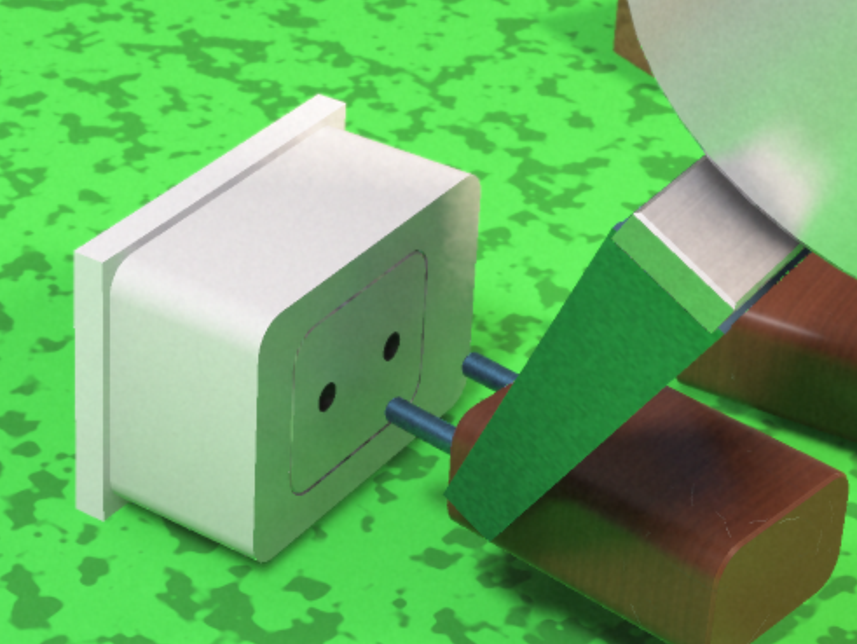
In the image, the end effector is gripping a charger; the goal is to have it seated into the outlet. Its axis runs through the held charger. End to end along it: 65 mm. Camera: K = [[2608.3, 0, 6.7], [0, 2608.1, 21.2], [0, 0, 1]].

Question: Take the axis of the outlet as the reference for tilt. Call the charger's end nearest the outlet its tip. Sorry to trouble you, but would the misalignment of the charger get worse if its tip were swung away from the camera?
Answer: Yes

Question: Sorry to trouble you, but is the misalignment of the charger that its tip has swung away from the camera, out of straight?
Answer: Yes

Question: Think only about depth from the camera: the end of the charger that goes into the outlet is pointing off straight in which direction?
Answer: Away from the camera

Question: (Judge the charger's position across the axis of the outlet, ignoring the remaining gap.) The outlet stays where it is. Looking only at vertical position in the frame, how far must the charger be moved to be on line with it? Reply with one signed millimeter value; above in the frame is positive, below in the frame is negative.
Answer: -2.2 mm

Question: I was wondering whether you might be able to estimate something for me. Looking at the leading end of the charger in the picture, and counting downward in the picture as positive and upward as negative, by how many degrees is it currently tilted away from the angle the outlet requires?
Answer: -5°

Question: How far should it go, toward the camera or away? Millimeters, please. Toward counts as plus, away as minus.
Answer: +4.2 mm
